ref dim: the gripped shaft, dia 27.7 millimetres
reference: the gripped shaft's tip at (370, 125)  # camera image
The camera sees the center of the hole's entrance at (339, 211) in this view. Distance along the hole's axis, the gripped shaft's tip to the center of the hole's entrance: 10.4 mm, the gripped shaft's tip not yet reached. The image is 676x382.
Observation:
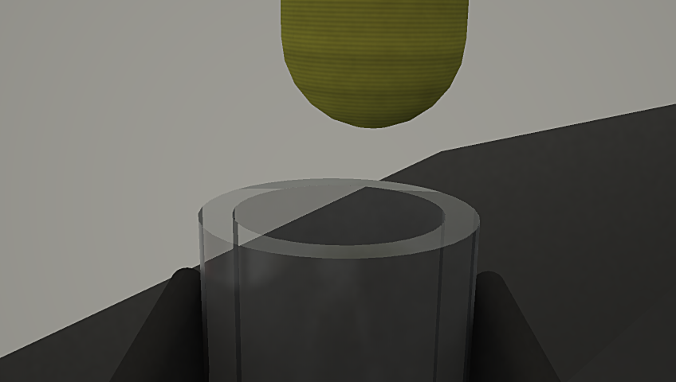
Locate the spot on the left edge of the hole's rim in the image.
(234, 208)
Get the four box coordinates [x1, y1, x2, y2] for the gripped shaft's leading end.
[353, 122, 388, 128]
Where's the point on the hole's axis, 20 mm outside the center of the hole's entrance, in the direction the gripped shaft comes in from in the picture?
(341, 69)
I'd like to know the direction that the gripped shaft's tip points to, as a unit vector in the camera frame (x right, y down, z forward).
[-0.02, 0.96, 0.27]
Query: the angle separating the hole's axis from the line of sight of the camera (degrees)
74
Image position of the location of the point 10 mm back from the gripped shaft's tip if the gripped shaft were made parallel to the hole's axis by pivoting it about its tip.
(372, 60)
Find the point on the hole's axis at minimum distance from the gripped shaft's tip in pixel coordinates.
(340, 139)
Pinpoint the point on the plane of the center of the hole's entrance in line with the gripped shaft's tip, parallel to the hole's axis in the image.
(369, 189)
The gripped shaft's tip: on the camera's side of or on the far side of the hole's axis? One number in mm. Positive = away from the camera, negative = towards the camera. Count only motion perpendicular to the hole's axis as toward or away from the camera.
+12.4
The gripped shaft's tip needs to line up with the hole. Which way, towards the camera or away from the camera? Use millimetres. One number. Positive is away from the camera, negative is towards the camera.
-12.4
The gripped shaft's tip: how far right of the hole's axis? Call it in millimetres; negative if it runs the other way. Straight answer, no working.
+4.5
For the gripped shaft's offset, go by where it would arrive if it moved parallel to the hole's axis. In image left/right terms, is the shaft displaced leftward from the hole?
No
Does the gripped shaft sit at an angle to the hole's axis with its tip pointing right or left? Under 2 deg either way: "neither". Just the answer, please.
neither
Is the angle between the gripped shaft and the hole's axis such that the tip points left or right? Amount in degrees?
0 deg
